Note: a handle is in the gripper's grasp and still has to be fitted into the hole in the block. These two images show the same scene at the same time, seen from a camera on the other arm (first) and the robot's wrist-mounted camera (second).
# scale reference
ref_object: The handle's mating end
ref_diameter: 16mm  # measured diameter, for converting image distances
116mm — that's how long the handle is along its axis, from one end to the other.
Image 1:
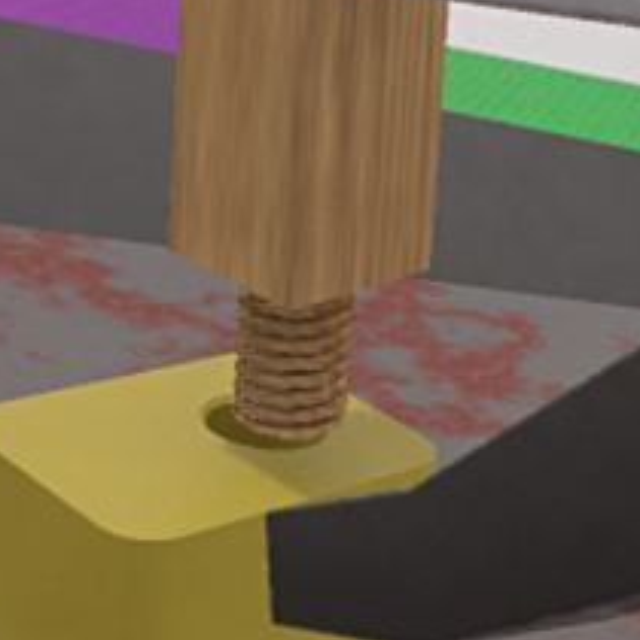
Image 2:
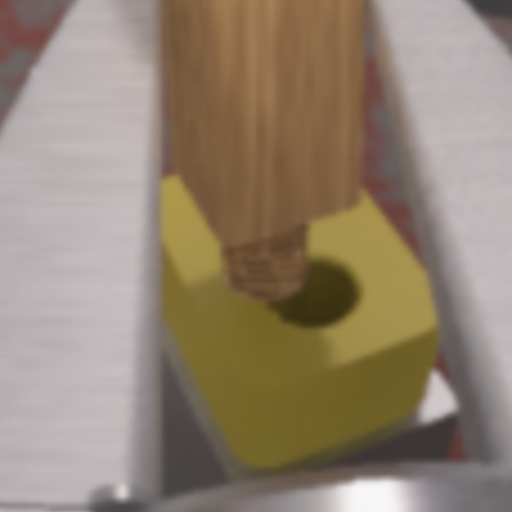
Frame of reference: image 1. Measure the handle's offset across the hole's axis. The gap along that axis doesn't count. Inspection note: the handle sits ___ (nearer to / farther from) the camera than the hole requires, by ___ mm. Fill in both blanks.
Nearer to, 8.3 mm

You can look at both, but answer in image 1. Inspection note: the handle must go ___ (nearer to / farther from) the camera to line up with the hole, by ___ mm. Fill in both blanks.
Farther from, 8.3 mm

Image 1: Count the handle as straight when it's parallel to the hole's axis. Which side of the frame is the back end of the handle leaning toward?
Left

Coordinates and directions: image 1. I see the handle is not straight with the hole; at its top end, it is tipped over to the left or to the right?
It is tipped to the left.

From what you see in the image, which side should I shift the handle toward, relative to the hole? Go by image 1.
The left

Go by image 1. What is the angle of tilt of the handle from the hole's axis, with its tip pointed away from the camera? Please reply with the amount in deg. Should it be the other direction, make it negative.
+3

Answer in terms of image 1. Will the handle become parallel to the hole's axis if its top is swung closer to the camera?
No
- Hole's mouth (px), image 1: (264, 420)
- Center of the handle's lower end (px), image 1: (289, 413)
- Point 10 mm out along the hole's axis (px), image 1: (273, 356)
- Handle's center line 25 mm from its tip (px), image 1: (299, 243)
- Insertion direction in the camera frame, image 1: [-0.13, 0.93, 0.36]
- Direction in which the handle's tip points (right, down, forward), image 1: [-0.06, 0.91, 0.40]
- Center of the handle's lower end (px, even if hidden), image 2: (264, 273)
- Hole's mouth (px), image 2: (313, 290)
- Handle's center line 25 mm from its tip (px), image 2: (263, 174)
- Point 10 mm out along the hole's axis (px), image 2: (315, 257)
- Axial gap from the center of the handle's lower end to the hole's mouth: 5.4 mm
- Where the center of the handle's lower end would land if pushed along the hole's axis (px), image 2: (264, 291)
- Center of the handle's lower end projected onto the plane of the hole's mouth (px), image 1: (284, 448)
